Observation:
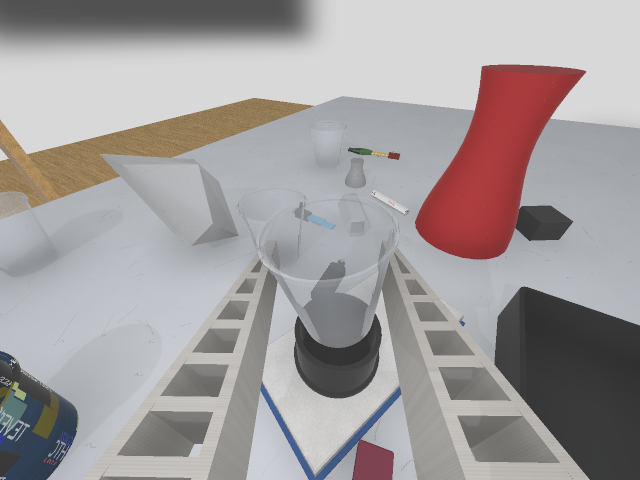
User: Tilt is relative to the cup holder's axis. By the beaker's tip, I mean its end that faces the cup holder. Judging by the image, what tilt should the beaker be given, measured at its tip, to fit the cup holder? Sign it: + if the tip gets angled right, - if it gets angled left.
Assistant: -7°

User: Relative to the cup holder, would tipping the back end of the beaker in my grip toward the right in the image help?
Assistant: Yes

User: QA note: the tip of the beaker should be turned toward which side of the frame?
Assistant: Left

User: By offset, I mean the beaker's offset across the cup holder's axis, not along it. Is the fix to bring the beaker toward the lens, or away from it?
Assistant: Toward the lens, 4.0 mm.

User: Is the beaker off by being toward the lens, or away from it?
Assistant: Away from the lens, 4.0 mm.

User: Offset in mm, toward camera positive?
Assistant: -4.0 mm
